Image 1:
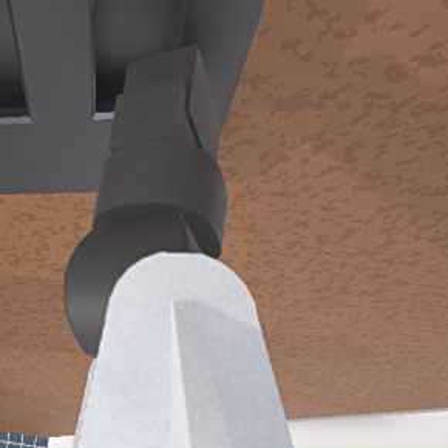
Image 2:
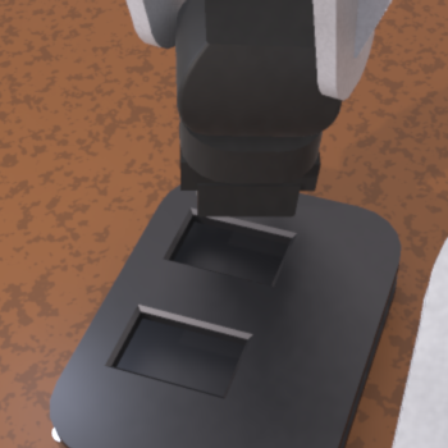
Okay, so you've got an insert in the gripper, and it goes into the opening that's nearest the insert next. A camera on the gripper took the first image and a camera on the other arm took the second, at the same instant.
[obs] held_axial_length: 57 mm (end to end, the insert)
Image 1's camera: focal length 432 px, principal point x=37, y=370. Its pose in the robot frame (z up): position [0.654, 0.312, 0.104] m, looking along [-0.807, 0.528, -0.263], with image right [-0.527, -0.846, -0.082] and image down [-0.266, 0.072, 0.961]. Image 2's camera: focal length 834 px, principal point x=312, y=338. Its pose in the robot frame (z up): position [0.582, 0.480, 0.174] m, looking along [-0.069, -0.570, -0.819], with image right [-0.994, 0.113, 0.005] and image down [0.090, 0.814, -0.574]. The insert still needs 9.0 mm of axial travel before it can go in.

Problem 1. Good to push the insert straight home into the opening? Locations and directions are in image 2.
Not yet. Tilt the insert's back end 6 degrees left and 9 degrees to the far side, pivoting on its tip. Twist it 23 degrees clockwise, as seen from its back end. Shift the insert 4.8 mm left and 8.1 mm to the near side. Then guide it straight in.

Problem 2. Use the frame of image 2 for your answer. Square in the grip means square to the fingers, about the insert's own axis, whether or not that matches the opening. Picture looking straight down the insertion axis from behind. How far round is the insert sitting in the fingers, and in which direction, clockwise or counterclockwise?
28° counterclockwise

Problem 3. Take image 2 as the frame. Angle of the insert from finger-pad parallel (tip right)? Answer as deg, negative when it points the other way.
-9
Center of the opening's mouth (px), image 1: x=133, y=61
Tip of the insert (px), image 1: x=178, y=96
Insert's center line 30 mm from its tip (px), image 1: x=158, y=234
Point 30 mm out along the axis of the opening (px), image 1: x=130, y=179
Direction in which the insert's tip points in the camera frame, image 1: [0.16, -0.98, 0.09]
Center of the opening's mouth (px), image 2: x=230, y=246
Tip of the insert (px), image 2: x=245, y=196
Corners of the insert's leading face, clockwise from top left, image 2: x=198, y=175, x=288, y=176, x=292, y=216, x=199, y=216
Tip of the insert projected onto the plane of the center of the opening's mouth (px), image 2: x=247, y=221
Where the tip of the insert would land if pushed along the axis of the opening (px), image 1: x=178, y=62
